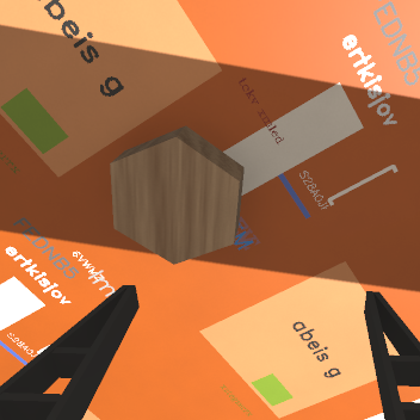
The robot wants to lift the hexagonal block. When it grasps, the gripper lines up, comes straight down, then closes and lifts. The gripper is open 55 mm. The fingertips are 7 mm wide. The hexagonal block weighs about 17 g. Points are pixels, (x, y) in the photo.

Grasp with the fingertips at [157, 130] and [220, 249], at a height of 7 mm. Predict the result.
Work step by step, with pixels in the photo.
Way in: clear.
The fingers overlap it by 8 mm from their tips.
Width at the pads: 47 mm
Once gripped, the pads press on it head-on.
Weight: about 17 g
Center of mass: [179, 197], 5 mm horizontally from the middle of where it's gripped
The pads can hold that.
Answer: It's held firmly, and lifts cleanly.
